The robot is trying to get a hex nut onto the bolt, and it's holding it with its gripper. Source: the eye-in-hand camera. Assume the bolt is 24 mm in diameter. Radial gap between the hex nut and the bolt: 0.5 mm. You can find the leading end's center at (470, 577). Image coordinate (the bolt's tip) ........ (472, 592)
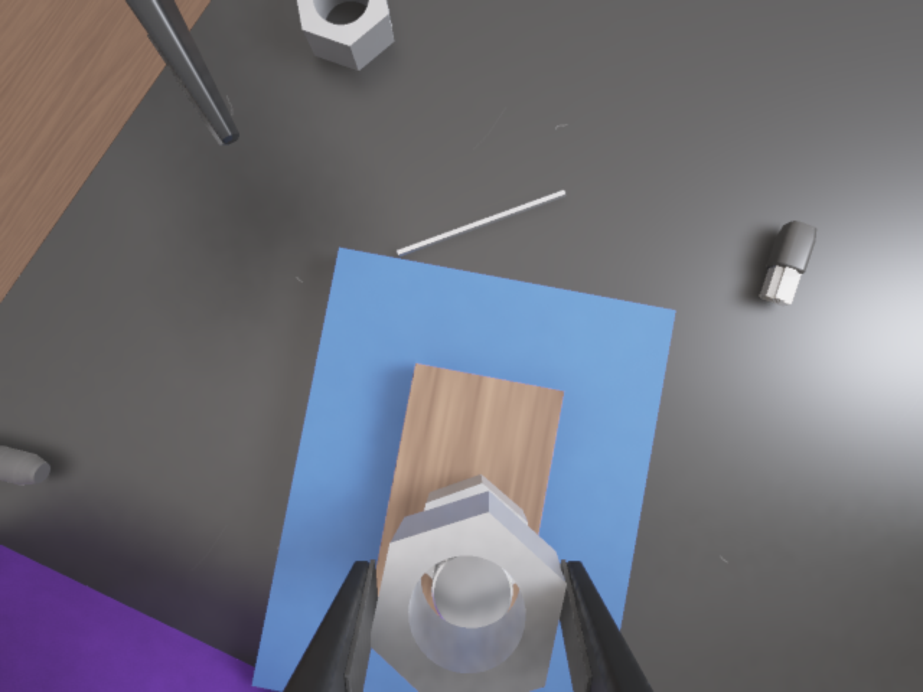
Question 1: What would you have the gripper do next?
Tilt the hex nut's rear end 2.4° right, pivoting on its leading end. Shift the hex nut 11 mm farther from the camera. Then slide it straight on.
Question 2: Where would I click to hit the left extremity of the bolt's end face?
(434, 593)
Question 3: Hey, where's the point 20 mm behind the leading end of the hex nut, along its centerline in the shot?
(466, 613)
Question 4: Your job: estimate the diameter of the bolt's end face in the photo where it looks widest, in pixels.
78 px
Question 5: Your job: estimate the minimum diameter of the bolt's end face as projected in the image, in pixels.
76 px
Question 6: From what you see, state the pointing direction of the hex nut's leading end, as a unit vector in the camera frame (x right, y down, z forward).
[0.04, 0.01, 1.00]
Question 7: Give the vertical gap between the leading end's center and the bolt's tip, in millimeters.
20 mm
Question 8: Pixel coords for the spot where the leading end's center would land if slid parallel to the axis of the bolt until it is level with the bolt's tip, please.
(470, 552)
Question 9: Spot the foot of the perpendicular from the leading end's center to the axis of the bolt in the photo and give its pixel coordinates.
(472, 623)
